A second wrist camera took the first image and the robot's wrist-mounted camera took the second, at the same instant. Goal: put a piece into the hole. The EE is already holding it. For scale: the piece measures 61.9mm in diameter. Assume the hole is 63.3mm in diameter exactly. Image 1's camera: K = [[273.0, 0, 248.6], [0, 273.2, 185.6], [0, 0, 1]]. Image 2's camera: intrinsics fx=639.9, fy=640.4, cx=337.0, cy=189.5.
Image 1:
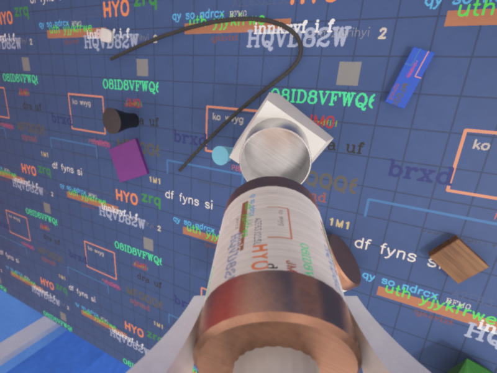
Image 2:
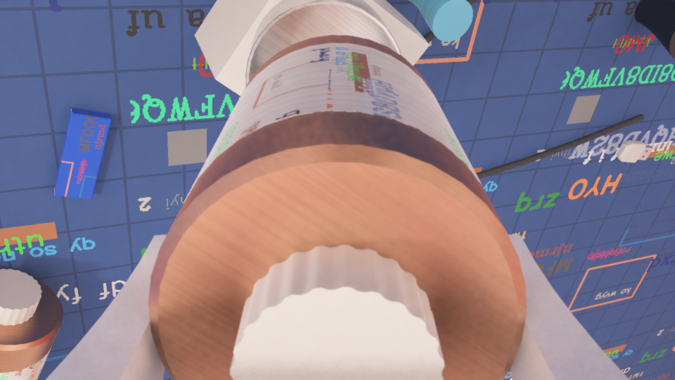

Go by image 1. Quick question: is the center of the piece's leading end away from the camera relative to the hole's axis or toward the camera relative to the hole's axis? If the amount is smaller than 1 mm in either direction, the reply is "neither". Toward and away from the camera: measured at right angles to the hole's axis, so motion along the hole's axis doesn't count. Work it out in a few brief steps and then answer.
Image 1: leading end at (271, 215), hole at (274, 163)
Image 2: leading end at (337, 138), hole at (325, 82)
Let g be the gap along the axis, d the offset away from image 1's camera, and s the offset to the right in image 1
s ≈ 0.5 mm
In image 1 it looks 35.0 mm out along the axis: 0.39 g + 0.92 d = 35.0
In image 2 it looks 16.8 mm out along the axis: 0.28 g - 0.93 d - 0.23 s = 16.8
Solving: g = 77.6 mm, d = 5.2 mm
Answer: away
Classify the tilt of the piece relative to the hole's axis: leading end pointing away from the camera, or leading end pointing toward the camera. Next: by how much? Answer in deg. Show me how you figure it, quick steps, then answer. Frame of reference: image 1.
If it were straight, the piece would be seen about 34° from end-on
It's seen about 36° from end-on
Its rear end leans 36 - 34 = 2° away from the camera, so its leading end points toward the camera
Answer: 2° toward
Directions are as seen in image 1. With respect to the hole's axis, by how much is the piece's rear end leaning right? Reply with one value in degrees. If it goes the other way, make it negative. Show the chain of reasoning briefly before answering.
Leading end at (271, 215)
50 mm back along its center line: (272, 273)
If it were straight, that would be at (266, 270)
The difference has a component of 6.4 px right
At about 1.97 px/mm, that's 6.4 / 1.97 = 3.2 mm
Its rear end leans asin(3.2 / 50) = 4° that way, so its leading end points left
Answer: +4
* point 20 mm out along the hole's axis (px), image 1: (274, 172)
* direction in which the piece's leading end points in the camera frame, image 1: [0.05, -0.50, 0.87]
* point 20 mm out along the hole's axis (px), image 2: (328, 97)
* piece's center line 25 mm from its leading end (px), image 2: (337, 169)
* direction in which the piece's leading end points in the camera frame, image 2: [0.00, -0.40, 0.92]
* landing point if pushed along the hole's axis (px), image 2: (325, 70)
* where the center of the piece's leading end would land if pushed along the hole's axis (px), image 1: (275, 168)
